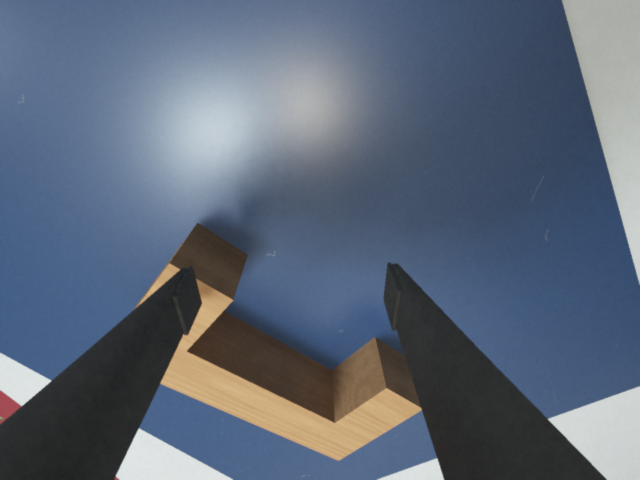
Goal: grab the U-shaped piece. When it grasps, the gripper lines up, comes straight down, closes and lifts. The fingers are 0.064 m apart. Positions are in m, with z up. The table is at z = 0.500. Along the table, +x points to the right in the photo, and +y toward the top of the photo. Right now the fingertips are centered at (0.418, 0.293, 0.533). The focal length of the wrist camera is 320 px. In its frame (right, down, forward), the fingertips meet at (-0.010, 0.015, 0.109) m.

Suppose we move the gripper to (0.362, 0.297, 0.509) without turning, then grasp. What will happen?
A finger catches its edge, and pushes it aside.

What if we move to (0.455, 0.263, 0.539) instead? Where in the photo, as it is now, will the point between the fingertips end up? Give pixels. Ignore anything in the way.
(394, 355)
